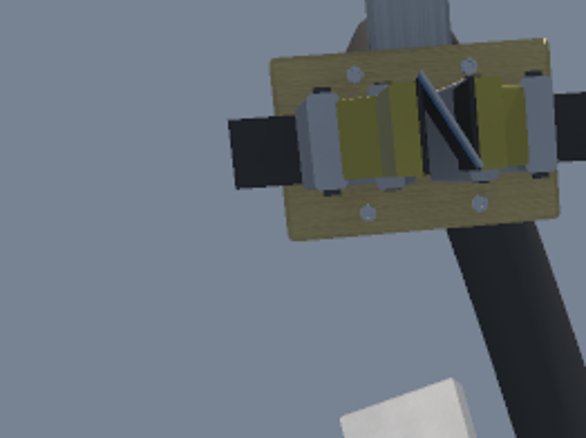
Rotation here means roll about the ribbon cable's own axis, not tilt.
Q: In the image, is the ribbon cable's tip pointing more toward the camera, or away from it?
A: Toward

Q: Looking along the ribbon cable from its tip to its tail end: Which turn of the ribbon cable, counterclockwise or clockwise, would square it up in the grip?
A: Clockwise

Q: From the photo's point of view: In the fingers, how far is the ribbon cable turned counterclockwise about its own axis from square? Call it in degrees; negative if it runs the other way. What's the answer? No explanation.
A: 29
